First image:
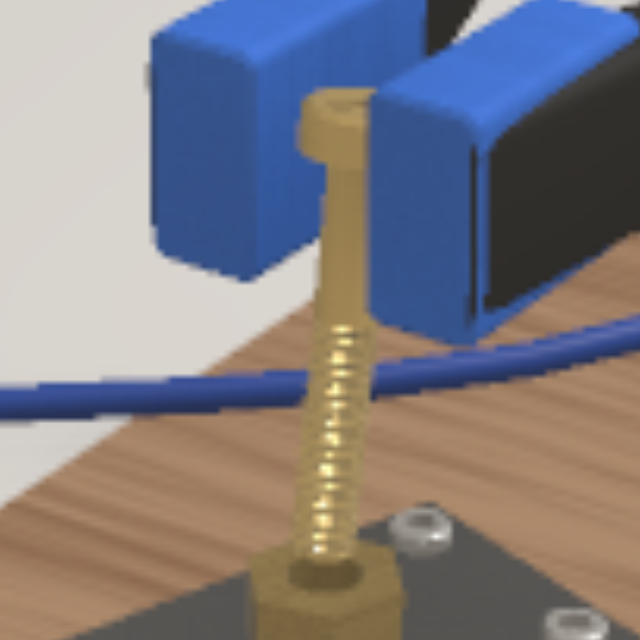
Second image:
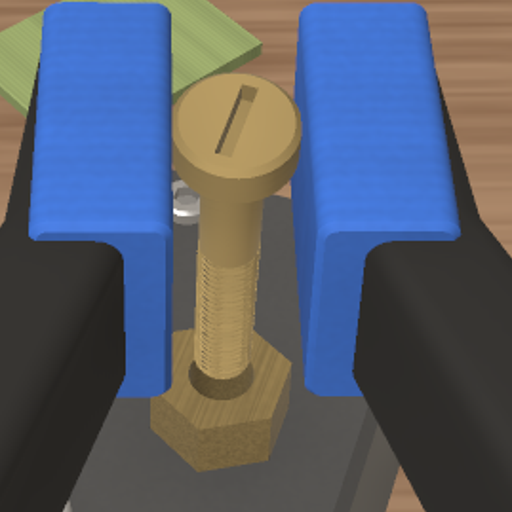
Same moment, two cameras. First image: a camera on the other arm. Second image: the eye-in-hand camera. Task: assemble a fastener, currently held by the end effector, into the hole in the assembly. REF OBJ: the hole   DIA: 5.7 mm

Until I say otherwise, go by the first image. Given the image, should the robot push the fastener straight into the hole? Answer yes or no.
No. Tilt the fastener's top 5° left and 8° closer to the camera, pivoting on its lower end. Then push it straight in.
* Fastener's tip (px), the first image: (322, 550)
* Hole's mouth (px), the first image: (324, 573)
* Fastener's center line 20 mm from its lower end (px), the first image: (348, 294)
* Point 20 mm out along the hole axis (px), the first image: (325, 333)
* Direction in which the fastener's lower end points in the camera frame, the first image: [-0.11, 0.96, 0.25]
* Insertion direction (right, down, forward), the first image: [-0.03, 0.92, 0.40]
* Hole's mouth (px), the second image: (221, 374)
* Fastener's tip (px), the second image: (222, 355)
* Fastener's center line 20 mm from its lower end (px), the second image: (230, 230)
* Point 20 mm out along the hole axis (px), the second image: (226, 217)
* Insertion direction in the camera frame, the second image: [-0.01, 0.73, 0.69]
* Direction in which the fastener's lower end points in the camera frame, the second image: [-0.02, 0.60, 0.80]
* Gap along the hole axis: 2.1 mm
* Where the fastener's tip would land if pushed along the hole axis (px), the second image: (221, 371)
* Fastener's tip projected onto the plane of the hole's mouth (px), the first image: (322, 575)
